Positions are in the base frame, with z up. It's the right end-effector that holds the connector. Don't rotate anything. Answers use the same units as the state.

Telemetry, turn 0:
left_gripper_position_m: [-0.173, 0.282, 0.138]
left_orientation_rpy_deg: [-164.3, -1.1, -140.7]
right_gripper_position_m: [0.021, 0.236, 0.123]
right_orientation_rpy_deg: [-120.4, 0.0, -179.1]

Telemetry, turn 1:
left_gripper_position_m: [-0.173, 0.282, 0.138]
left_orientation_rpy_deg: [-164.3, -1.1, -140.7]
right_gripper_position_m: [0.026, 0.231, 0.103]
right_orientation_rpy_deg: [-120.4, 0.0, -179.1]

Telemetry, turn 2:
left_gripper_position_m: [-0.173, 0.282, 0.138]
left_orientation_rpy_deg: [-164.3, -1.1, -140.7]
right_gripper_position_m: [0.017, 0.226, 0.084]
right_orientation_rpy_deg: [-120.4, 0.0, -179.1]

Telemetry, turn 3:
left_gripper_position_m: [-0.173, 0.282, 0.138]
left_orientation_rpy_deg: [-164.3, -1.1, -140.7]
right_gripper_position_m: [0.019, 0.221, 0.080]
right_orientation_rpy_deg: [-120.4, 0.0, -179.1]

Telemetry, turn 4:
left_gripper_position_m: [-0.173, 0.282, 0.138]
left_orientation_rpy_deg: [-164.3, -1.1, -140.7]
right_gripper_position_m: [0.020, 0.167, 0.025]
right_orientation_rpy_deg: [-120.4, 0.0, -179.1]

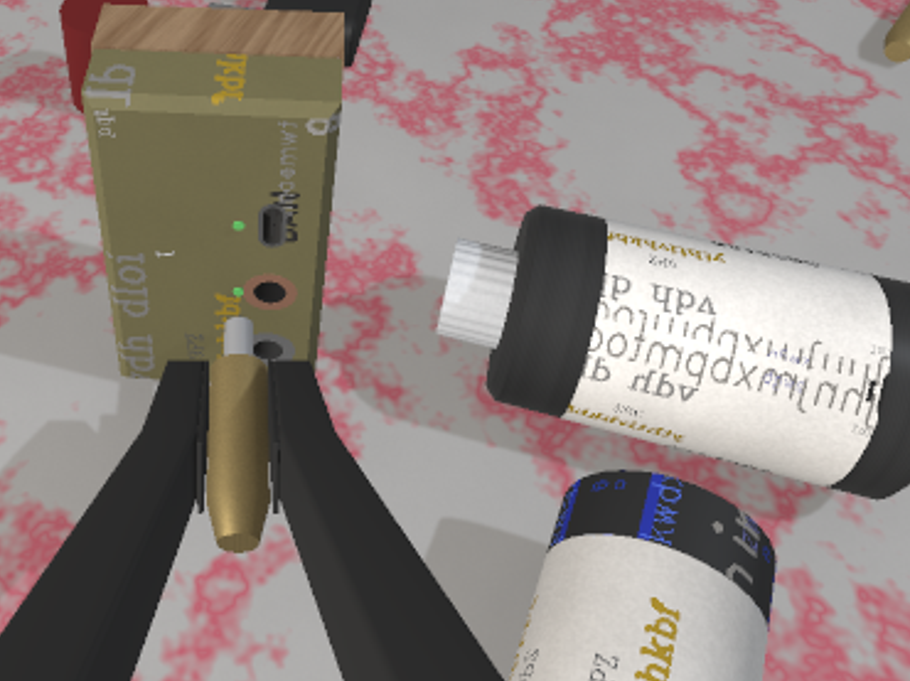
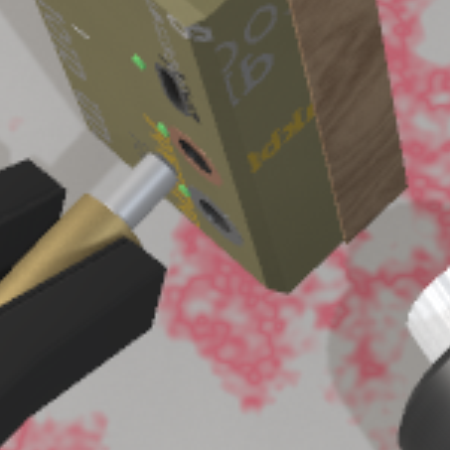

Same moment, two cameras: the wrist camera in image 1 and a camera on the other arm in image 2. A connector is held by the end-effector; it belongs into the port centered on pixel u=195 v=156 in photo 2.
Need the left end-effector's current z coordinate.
0.138
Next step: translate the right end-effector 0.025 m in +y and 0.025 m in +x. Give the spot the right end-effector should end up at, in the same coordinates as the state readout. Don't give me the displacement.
[0.045, 0.192, 0.025]
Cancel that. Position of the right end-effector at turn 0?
[0.021, 0.236, 0.123]
